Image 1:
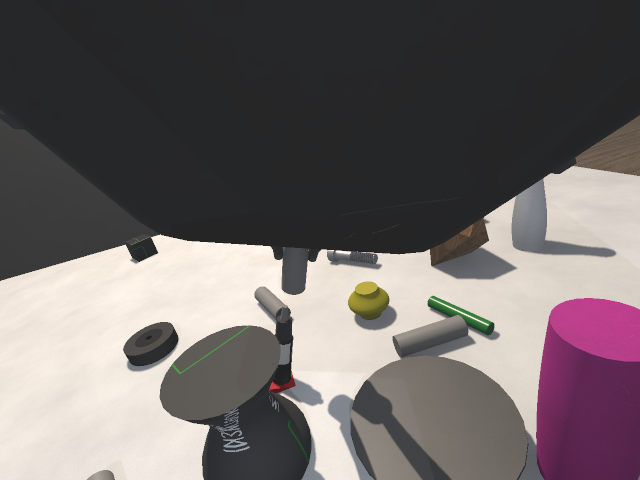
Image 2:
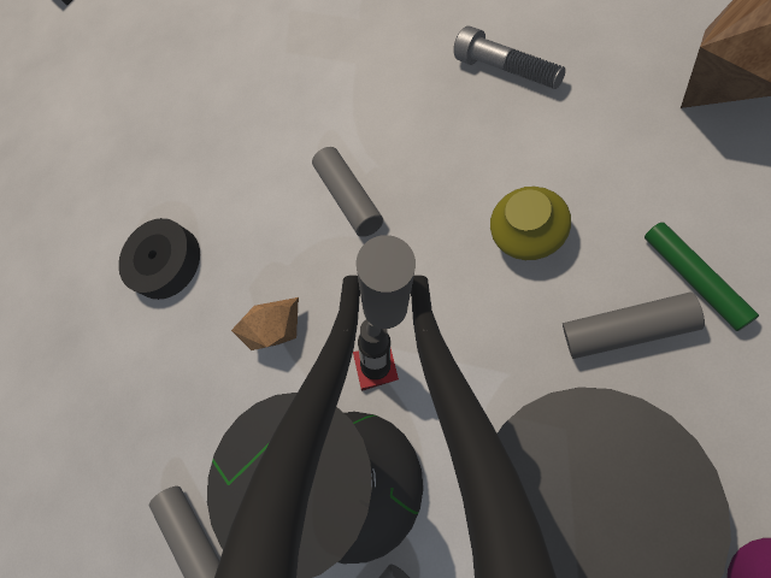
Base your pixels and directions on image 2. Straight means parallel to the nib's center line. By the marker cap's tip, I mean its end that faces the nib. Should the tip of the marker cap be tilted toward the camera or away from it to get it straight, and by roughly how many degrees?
Toward the camera, 9°
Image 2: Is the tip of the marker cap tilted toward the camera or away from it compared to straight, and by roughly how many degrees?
Away from the camera, 9°
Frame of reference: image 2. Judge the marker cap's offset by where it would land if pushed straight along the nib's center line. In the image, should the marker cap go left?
Yes
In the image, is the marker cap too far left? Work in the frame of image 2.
No
